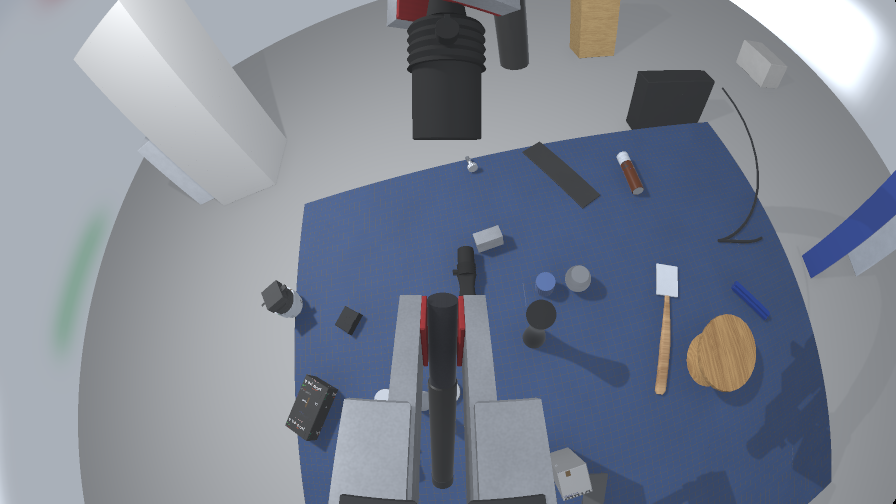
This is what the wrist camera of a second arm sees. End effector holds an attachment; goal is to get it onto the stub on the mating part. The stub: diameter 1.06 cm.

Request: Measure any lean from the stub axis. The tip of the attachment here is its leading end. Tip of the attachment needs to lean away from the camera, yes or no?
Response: Yes

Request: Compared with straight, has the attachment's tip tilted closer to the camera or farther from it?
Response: Closer to the camera.

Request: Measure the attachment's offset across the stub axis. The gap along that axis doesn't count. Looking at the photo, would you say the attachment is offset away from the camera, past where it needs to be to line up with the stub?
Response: No

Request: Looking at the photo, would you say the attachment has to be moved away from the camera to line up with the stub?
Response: Yes

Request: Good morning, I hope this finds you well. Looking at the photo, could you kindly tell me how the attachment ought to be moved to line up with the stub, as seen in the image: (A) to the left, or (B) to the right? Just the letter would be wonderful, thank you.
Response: A

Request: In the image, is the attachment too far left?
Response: No

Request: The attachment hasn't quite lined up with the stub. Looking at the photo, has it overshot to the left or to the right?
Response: It has overshot to the right.
